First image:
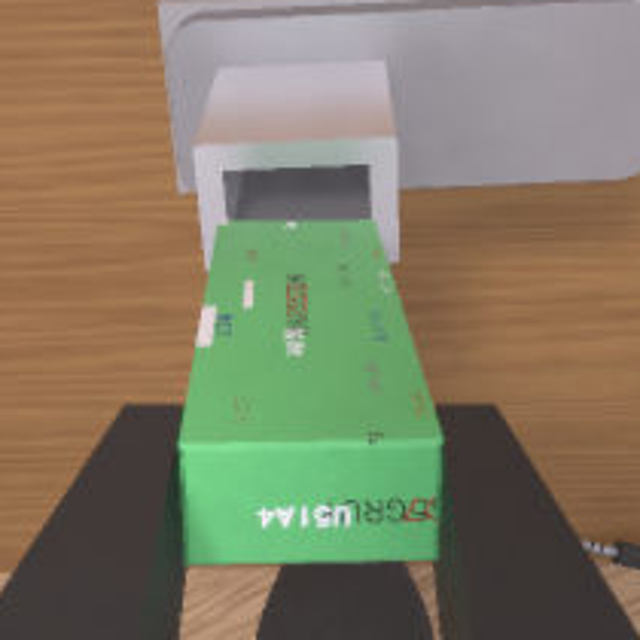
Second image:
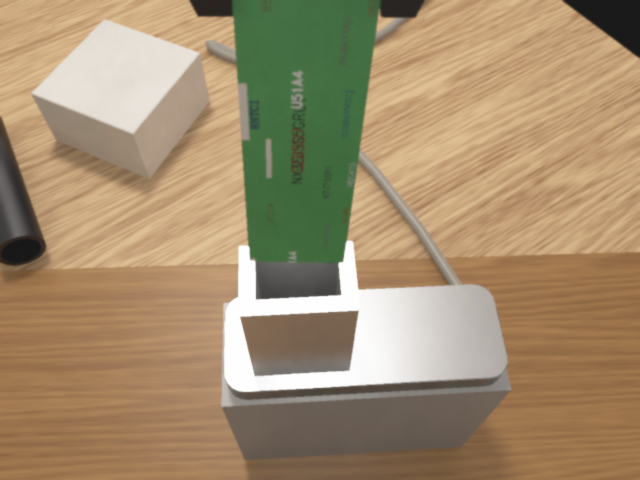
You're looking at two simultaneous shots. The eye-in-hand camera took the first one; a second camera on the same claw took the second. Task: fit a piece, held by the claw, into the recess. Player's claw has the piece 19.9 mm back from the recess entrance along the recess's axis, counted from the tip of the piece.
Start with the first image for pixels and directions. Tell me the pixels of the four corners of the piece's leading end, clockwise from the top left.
(221, 224), (371, 222), (370, 294), (223, 296)
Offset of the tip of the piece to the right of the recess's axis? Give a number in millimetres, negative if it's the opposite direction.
0.3
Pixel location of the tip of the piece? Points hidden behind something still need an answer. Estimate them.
(296, 259)
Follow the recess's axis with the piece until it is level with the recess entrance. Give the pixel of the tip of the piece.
(299, 212)
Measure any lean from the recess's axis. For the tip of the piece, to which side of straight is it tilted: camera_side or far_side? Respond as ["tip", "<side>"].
["tip", "far_side"]
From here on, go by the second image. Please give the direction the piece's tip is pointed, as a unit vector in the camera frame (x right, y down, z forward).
[-0.05, 0.62, 0.79]
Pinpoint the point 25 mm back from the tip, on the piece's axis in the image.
(299, 173)
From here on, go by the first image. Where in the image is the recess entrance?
(298, 205)
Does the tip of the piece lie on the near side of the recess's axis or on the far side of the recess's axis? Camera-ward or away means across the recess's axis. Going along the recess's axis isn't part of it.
far side
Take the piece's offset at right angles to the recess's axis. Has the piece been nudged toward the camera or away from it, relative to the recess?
Away from it
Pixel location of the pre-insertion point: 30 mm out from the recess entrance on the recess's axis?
(293, 280)
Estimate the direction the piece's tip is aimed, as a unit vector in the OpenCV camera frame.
[-0.04, -0.37, 0.93]
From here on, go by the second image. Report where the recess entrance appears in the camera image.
(297, 277)
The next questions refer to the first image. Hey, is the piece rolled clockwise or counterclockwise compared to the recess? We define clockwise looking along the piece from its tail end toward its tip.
clockwise
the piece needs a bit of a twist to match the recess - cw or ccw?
ccw
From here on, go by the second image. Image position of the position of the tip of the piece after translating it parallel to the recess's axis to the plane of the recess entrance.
(298, 280)
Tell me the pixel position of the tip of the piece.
(296, 243)
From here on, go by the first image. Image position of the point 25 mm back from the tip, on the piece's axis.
(300, 313)
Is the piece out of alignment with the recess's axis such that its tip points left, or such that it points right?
left
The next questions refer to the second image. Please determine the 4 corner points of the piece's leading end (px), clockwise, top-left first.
(253, 225), (340, 227), (341, 262), (251, 261)
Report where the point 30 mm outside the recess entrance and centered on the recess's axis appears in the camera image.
(295, 217)
